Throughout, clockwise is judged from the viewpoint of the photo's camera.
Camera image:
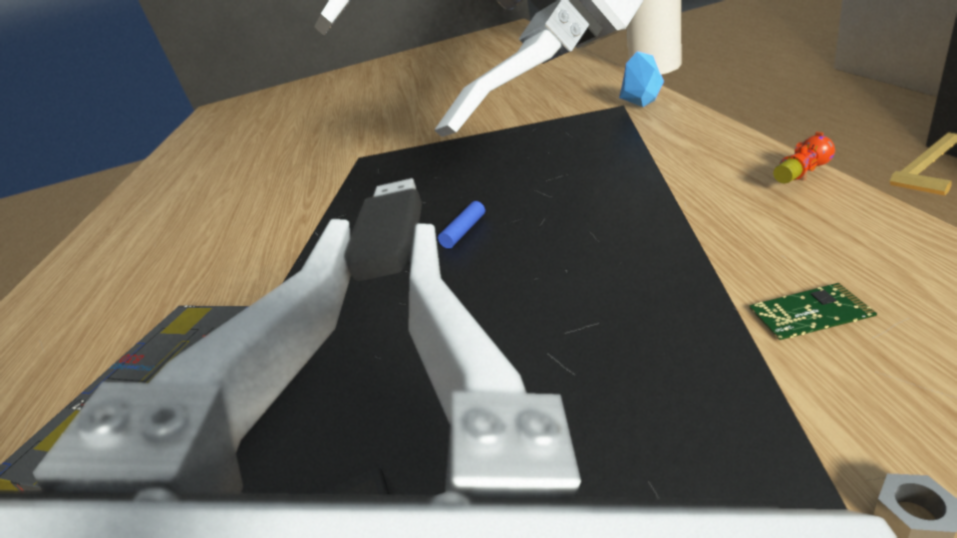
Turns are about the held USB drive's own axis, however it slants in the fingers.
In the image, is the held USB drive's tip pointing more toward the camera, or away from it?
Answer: away
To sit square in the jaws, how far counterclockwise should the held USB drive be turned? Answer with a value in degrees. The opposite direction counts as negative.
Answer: -17
